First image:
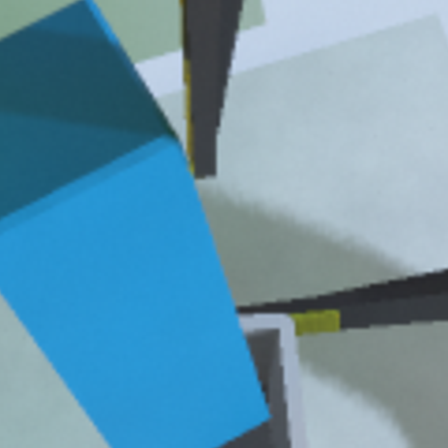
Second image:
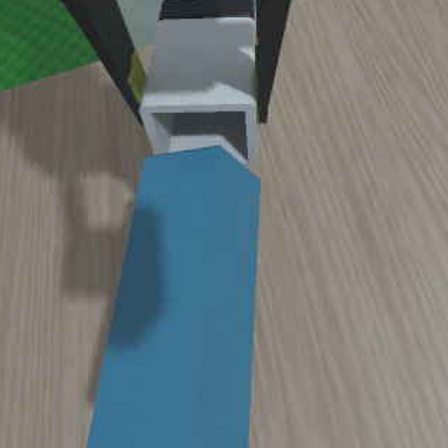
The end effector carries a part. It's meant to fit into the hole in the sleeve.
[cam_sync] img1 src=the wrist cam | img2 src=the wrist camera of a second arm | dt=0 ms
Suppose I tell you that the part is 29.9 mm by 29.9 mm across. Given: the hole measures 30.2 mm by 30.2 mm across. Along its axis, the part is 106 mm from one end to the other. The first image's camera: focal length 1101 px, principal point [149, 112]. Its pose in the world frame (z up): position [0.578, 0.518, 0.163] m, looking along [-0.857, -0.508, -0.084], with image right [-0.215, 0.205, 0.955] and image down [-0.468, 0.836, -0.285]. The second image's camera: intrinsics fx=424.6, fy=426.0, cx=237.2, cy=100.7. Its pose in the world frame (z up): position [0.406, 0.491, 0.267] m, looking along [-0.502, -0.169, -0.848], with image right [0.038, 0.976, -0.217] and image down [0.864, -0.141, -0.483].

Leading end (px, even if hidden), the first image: [174, 393]
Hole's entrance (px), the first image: [215, 398]
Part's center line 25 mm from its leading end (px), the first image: [151, 346]
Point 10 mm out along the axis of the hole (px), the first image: [216, 384]
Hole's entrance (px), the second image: [203, 139]
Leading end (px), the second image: [205, 166]
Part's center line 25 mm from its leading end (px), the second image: [196, 239]
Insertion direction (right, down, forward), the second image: [0.01, -0.76, 0.65]
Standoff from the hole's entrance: 5.2 mm
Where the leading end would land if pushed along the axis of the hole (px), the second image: [205, 153]
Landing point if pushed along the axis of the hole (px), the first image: [175, 401]
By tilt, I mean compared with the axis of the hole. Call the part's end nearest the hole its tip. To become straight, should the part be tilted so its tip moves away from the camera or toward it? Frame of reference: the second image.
It should be tilted so its tip moves away from the camera.
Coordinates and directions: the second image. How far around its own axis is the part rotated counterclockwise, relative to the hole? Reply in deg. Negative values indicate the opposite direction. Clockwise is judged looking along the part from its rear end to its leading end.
23.7
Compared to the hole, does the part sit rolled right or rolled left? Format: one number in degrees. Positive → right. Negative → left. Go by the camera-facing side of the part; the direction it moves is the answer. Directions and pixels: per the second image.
-23.7
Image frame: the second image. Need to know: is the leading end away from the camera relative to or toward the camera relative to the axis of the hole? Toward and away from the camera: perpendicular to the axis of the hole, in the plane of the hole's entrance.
Away
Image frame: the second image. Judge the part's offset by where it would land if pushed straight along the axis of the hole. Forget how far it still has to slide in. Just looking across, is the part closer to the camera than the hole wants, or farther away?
farther away
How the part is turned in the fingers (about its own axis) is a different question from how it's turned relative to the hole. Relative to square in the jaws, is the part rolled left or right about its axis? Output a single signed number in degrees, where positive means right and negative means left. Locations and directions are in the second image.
-24.4
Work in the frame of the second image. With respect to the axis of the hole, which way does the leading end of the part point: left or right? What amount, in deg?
2.4° right
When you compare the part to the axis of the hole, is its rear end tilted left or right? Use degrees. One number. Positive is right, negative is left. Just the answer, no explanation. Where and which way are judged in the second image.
-2.4
